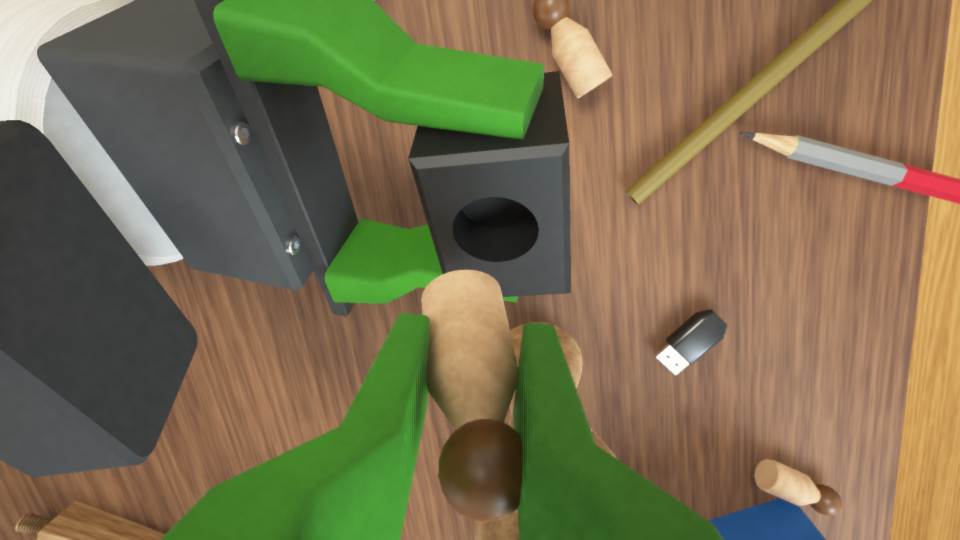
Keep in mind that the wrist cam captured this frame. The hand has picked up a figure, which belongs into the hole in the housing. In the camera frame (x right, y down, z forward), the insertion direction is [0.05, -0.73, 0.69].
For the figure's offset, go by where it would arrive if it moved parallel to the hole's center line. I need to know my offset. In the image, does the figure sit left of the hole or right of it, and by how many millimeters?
Left of it, 6.0 mm
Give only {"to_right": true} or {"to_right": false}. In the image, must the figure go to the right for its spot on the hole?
{"to_right": true}
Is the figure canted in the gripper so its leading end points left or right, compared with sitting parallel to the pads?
left
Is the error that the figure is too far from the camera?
Yes
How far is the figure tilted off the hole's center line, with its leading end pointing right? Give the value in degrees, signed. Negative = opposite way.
-11
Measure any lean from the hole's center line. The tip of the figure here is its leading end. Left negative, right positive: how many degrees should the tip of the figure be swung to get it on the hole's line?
11°
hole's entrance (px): (495, 231)
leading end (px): (461, 295)
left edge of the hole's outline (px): (452, 228)
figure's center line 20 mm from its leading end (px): (473, 380)
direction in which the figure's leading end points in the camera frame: [-0.14, -0.72, 0.68]
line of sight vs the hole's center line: 42 degrees
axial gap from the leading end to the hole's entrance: 11.7 mm
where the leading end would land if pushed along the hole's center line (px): (465, 255)
